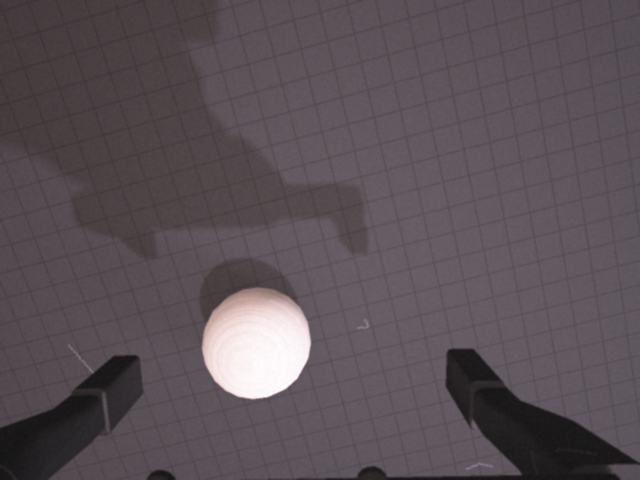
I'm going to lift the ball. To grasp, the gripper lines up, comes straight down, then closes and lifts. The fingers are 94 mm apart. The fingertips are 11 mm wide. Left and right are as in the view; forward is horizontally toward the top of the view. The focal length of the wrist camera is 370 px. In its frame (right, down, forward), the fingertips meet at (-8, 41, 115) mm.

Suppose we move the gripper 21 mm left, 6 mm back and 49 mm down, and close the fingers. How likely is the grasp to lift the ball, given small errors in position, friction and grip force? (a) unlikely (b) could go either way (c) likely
c

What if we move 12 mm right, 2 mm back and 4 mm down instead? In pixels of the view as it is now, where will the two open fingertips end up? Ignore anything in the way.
(184, 376) and (478, 370)

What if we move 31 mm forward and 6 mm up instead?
(123, 284) and (458, 277)

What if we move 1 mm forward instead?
(142, 370) and (445, 365)
